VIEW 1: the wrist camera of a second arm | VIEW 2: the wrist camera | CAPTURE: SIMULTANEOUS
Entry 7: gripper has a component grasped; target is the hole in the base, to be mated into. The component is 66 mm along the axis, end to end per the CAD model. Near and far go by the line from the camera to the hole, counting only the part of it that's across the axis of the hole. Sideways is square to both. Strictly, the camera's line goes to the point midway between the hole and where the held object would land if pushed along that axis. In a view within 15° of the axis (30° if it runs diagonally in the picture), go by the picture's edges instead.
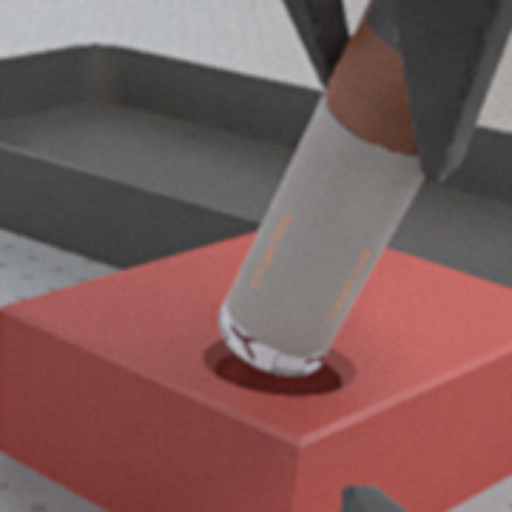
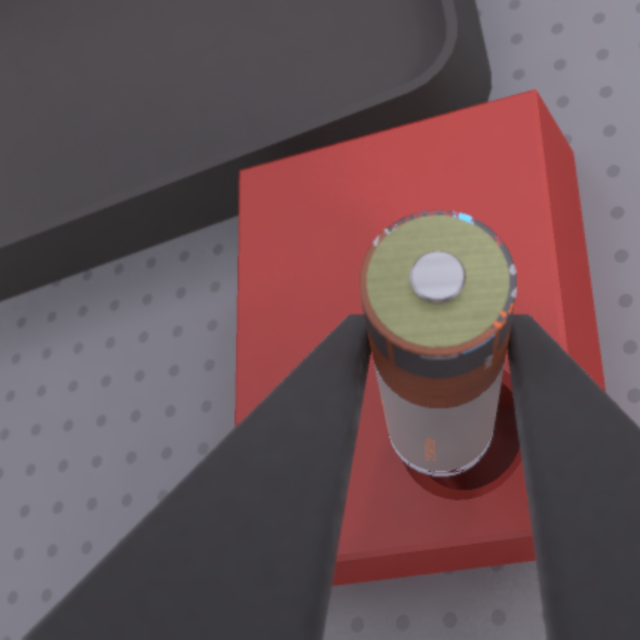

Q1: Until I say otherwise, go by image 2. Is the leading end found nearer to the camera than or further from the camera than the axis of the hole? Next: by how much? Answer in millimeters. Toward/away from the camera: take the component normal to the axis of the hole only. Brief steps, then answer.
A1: Image 2: leading end at [440, 424], hole at [462, 427]
Image 1: leading end at [269, 337], hole at [279, 363]
Let g be the gap along the axis, d the offset away from image 2's camera, and s the offset downward in image 2
s ≈ 1.4 mm
In image 2 it looks 3.6 mm out along the axis: 0.42 g + 0.91 d - 0.01 s = 3.6
In image 1 it looks 4.0 mm out along the axis: 0.92 g + 0.38 d - 0.11 s = 4.0
Solving: g = 3.6 mm, d = 2.3 mm
So: Further, 2.3 mm

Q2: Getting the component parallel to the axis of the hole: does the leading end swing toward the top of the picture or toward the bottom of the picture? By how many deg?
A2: Up, 13 degrees

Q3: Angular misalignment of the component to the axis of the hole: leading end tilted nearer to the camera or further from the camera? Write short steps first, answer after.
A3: Leading end at [440, 424]
50 mm back along its center line: [438, 324]
If it were straight, that would be at [296, 337]
The difference has a component of 99.0 px nearer to the camera
At about 6.51 px/mm, that's 99.0 / 6.51 = 15.2 mm
Its back end leans asin(15.2 / 50) = 18° that way, so its leading end points further from the camera
So: Further
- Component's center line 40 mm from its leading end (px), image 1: [375, 134]
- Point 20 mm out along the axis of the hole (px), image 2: [417, 399]
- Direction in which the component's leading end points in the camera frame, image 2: [0.00, 0.40, 0.92]
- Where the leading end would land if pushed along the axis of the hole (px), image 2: [448, 428]
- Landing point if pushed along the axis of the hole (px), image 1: [267, 358]

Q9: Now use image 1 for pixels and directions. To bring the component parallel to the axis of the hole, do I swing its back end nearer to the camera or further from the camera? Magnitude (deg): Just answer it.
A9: Further, 14 degrees

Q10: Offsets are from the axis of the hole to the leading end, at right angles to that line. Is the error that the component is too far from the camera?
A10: Yes
